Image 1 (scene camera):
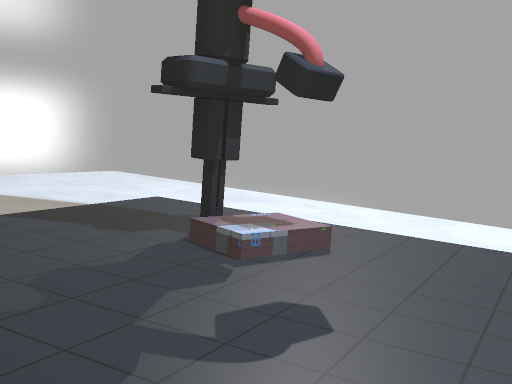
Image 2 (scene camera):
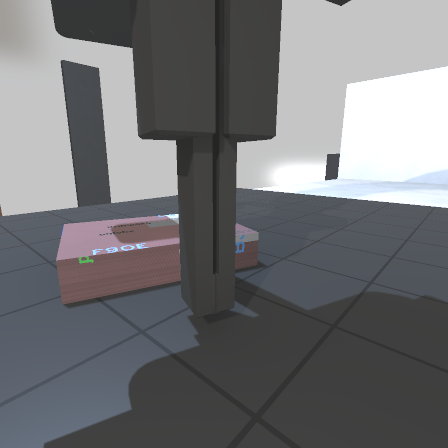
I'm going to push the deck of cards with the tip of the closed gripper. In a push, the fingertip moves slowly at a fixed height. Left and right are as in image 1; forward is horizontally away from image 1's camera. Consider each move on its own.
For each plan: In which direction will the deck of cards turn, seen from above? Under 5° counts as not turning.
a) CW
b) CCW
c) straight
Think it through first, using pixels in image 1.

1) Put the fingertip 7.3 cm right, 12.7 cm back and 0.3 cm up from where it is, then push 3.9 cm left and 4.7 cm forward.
Center of mass: (261, 233)
Path: (304, 257) to (246, 238)
Looking along the push, its line passes 2.6 cm left of the center of mass.
Pushing on the left turns it clockwise.
Answer: a

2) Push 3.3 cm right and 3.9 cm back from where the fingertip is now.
Center of mass: (261, 233)
Path: (211, 221) to (247, 232)
Looking along the push, its line passes 0.1 cm right of the center of mass.
That leaves almost no lever to turn it.
Answer: c

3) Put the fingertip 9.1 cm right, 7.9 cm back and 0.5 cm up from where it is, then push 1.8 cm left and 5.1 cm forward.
Center of mass: (261, 233)
Path: (324, 241) to (296, 227)
Looking along the push, its line passes 3.6 cm right of the center of mass.
Pushing on the right turns it counterclockwise.
Answer: b

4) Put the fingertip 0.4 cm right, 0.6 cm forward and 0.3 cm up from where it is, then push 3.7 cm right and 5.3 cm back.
Center of mass: (261, 233)
Path: (215, 217) to (256, 231)
The line of the push goes through the center of mass.
That leaves almost no lever to turn it.
Answer: c

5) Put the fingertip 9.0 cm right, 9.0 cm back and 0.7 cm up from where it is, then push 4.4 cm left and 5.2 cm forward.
Center of mass: (261, 233)
Path: (324, 242) to (264, 225)
Looking along the push, its line passes 1.1 cm right of the center of mass.
Pushing on the right turns it counterclockwise.
Answer: b
